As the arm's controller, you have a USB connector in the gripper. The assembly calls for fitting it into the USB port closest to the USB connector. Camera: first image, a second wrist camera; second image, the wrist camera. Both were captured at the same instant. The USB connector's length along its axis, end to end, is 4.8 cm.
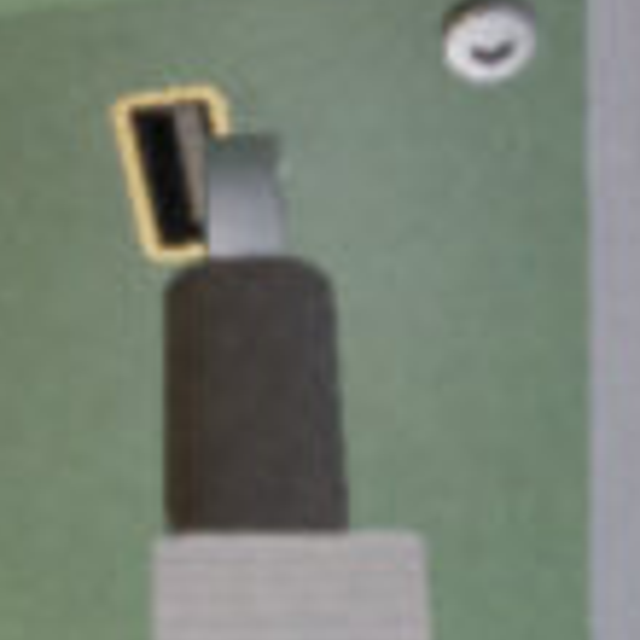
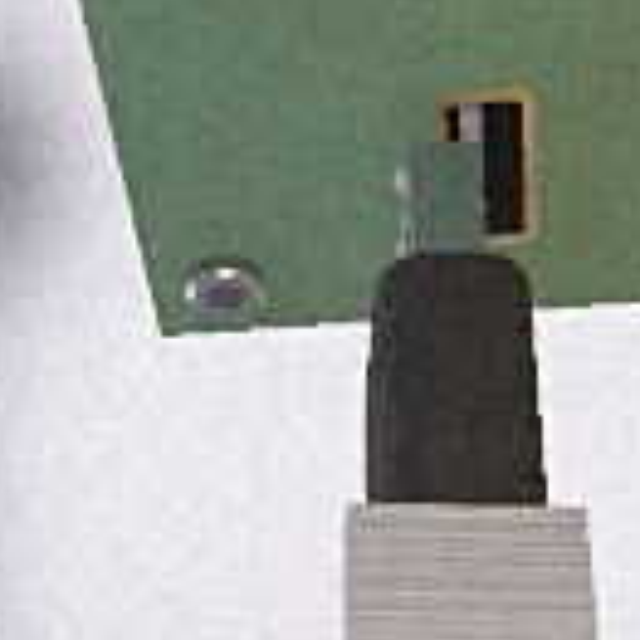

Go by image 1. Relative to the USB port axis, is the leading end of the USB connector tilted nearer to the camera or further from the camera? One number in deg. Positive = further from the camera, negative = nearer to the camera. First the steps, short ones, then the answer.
If it were straight, the USB connector would be seen about 46° from end-on
It's seen about 46° from end-on
Its tail end leans 46 - 46 = 0°
So: 0
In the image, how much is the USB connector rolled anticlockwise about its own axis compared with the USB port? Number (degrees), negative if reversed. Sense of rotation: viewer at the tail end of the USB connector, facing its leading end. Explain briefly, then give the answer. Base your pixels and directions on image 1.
Across its leading end, its midline runs from [202, 204] to [278, 203]
Matched to the USB port, that would run from [202, 208] to [278, 199]
So it's rolled about 8° clockwise
So: -8
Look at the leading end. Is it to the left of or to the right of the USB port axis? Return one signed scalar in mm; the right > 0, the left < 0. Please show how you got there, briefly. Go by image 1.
Leading end at [240, 203], USB port at [182, 176]
Gap along the axis ≈ 2.7 mm
Pushed straight in, it lands at [238, 170]
Its miss has a component of 56.6 px to the right
Scale that way ≈ 16.7 px/mm
Offset = 56.6 / 16.7 = 3.4 mm
So: 3.4
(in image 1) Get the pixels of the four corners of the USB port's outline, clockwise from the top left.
[124, 106], [209, 95], [236, 242], [157, 251]
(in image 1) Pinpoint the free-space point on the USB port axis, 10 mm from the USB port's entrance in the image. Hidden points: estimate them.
[185, 302]
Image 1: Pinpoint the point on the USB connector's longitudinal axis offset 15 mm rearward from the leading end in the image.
[247, 400]
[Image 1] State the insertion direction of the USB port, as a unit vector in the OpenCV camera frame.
[0.00, -0.83, 0.55]
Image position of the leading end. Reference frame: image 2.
[436, 205]
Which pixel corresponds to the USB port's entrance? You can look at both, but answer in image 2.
[486, 171]
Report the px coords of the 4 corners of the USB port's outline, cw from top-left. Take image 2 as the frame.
[444, 104], [522, 98], [526, 233], [453, 239]
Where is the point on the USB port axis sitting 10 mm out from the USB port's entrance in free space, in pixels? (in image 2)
[494, 285]
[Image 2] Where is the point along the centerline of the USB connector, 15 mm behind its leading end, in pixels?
[445, 383]
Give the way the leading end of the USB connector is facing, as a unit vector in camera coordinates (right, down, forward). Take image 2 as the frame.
[0.00, -0.83, 0.55]
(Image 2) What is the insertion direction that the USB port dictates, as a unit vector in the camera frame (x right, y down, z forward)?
[0.00, -0.83, 0.55]
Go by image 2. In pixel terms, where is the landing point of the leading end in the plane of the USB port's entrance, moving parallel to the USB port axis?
[435, 174]
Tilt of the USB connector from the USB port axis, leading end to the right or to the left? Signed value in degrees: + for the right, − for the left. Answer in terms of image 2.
0
